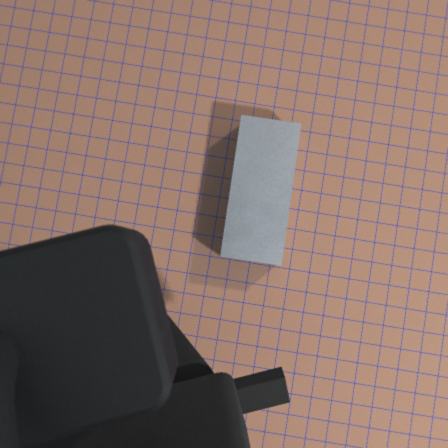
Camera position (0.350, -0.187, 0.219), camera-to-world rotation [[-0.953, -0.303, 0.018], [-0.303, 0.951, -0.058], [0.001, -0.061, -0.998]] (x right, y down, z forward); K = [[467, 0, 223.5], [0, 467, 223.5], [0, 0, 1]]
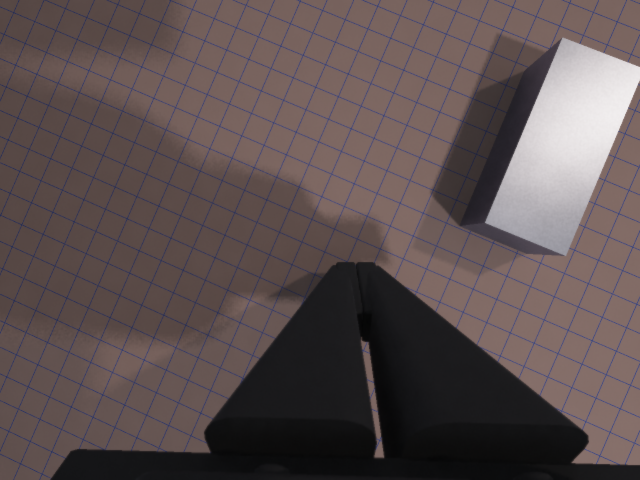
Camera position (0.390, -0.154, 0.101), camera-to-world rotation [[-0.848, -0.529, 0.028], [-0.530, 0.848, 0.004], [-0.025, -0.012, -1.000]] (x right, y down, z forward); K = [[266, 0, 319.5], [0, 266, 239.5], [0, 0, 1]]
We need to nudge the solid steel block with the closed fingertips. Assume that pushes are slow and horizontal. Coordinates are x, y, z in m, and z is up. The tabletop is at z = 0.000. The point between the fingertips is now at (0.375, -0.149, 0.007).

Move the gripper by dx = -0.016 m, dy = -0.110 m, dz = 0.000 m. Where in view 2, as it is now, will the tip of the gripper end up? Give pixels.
(560, 33)

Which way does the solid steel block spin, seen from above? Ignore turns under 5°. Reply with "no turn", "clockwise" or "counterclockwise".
clockwise
